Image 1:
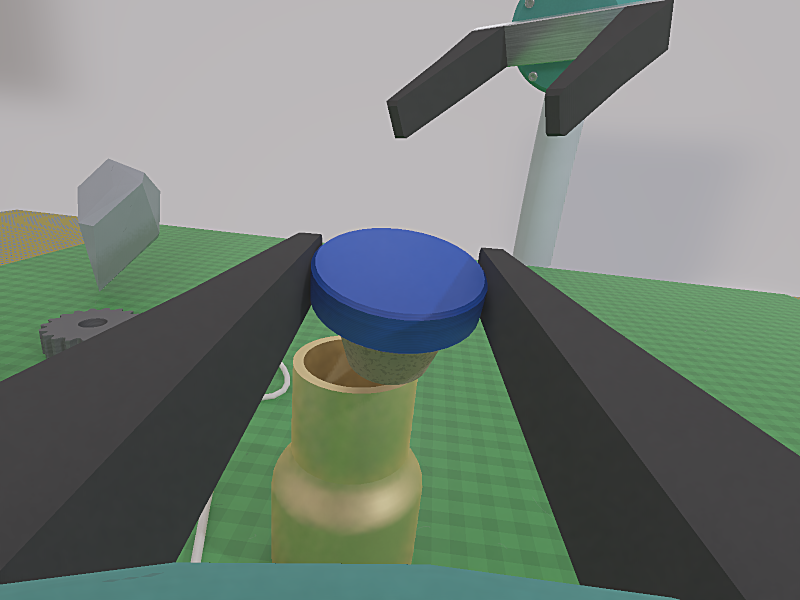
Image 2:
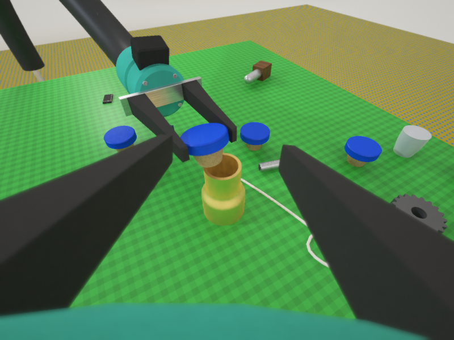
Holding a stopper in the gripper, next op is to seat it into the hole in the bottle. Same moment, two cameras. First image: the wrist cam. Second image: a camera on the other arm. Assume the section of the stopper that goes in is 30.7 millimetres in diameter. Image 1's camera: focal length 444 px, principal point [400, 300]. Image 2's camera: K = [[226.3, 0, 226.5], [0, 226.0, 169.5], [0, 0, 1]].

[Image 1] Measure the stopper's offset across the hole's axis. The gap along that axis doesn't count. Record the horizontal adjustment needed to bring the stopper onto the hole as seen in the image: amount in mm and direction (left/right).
9 mm left

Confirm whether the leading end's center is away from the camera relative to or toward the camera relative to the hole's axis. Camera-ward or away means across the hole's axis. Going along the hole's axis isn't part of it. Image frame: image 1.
toward

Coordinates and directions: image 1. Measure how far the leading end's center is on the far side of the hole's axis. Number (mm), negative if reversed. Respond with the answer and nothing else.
-7

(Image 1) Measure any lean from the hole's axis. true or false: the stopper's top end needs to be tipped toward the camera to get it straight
false

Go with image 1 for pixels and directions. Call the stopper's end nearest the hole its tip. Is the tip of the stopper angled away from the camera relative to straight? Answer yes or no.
yes
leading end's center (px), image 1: [388, 355]
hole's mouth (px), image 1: [356, 360]
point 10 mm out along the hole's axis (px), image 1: [359, 329]
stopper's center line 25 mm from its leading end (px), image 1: [398, 279]
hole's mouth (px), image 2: [222, 165]
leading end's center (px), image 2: [210, 160]
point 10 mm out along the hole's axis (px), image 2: [222, 158]
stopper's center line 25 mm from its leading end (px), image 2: [204, 137]
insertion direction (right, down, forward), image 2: [0.01, 0.69, 0.72]
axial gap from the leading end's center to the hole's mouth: 6 mm
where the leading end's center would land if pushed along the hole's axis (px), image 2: [210, 164]
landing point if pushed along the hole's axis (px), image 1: [386, 374]
